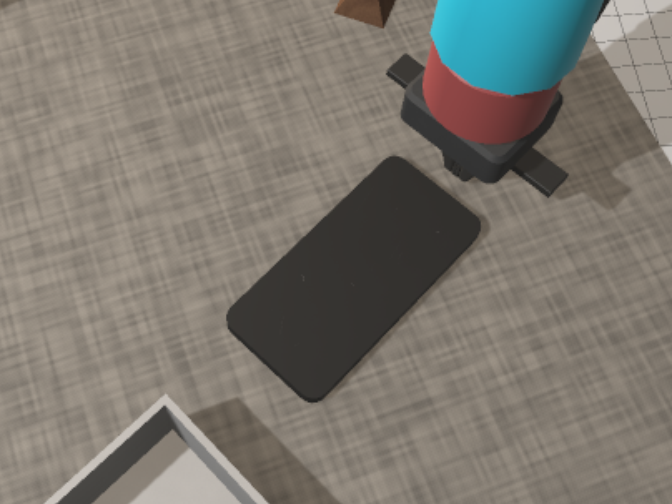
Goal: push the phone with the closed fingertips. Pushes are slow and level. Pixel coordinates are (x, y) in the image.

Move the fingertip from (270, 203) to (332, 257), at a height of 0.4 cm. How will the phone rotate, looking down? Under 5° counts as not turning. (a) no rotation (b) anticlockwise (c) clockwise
a
